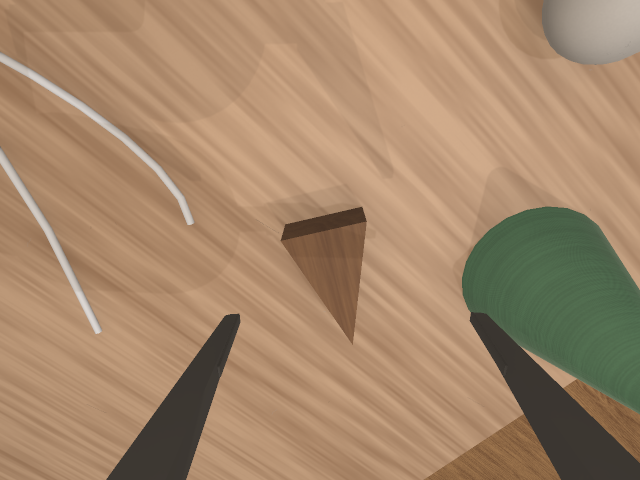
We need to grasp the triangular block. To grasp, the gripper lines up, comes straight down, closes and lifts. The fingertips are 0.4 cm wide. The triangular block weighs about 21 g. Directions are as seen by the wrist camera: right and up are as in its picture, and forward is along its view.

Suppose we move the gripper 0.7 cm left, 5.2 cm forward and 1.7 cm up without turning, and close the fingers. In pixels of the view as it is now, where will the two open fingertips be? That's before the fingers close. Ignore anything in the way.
[247, 264] and [416, 262]

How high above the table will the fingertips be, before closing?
1.7 cm

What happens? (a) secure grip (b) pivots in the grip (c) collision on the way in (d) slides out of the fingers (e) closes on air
a
